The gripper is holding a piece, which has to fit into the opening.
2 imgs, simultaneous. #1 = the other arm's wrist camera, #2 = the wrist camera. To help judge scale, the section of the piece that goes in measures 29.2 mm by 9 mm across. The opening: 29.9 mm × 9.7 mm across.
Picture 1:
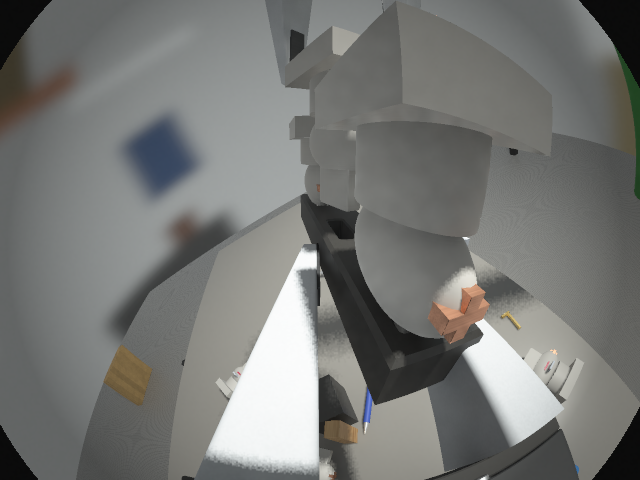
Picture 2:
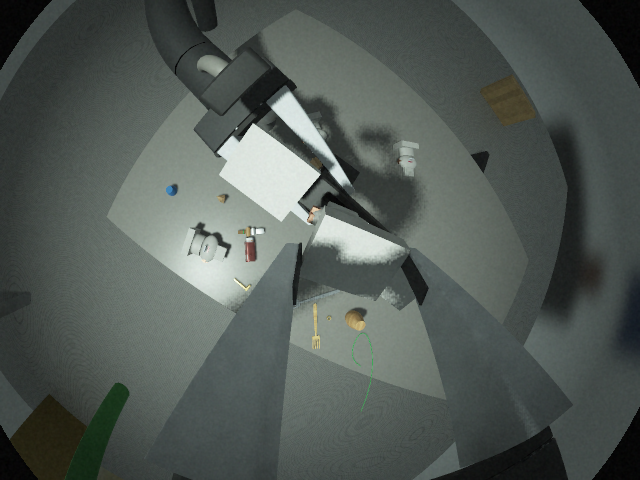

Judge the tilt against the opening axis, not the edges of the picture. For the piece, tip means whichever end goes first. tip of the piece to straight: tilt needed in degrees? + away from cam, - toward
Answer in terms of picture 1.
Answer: +3°
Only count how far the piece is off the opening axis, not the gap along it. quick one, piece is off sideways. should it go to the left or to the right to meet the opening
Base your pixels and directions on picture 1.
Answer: to the right
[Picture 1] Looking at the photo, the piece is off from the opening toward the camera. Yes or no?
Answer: No
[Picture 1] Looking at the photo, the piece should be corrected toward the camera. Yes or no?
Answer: Yes
